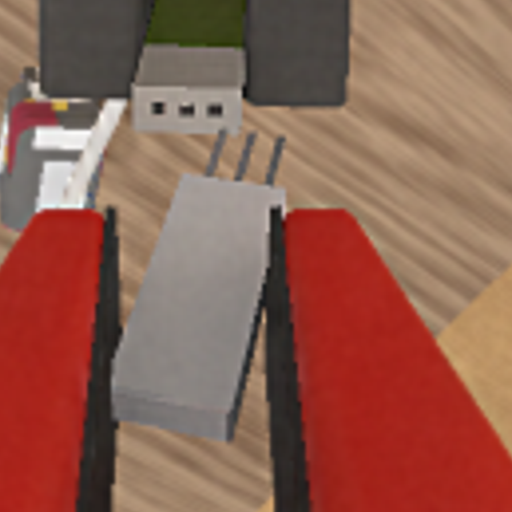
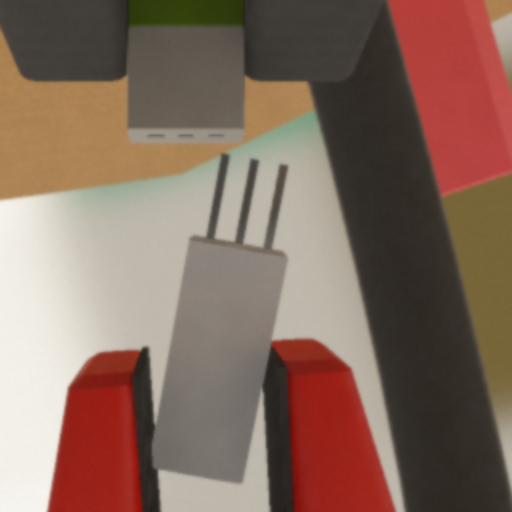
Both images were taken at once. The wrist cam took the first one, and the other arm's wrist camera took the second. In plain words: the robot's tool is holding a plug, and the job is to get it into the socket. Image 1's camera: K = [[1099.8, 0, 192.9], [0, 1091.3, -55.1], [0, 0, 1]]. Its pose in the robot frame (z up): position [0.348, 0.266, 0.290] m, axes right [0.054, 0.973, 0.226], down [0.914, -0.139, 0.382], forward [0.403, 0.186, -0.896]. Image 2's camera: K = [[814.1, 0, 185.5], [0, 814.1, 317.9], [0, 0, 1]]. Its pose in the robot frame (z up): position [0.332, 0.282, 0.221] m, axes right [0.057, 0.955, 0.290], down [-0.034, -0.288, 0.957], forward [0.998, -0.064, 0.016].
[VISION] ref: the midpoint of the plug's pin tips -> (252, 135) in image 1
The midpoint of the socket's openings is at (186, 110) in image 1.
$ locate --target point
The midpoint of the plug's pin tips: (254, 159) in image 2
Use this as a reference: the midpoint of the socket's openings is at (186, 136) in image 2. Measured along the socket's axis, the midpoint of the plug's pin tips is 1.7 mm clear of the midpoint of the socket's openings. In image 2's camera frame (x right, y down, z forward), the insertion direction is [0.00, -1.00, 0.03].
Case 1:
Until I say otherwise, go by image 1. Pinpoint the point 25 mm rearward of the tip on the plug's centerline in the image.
(181, 372)
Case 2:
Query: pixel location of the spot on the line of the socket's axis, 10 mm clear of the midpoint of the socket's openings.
(178, 170)
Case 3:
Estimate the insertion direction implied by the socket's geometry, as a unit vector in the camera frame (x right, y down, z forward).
[0.07, -0.34, 0.94]
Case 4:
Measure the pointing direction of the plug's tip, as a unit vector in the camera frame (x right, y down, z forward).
[0.24, -0.51, 0.82]
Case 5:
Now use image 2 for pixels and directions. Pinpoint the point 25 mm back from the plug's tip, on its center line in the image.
(202, 434)
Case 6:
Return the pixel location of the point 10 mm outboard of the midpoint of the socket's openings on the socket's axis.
(186, 254)
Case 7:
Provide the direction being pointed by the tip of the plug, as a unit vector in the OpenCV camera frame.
[0.18, -0.97, -0.17]
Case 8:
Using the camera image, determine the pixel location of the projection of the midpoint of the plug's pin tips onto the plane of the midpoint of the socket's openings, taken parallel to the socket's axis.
(254, 140)
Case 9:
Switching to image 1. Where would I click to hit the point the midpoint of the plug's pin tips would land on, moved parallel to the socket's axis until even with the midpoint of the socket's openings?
(253, 125)
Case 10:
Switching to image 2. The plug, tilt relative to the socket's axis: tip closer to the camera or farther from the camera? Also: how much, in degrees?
Closer, 11 degrees
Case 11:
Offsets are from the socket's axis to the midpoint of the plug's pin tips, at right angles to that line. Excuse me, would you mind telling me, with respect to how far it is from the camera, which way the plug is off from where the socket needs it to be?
Too far from the camera
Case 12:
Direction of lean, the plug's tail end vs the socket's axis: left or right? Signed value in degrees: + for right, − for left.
-11
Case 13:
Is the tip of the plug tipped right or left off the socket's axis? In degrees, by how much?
Right, 11 degrees
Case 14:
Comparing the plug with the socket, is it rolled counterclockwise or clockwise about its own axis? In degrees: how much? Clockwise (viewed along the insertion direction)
Counterclockwise, 1 degree
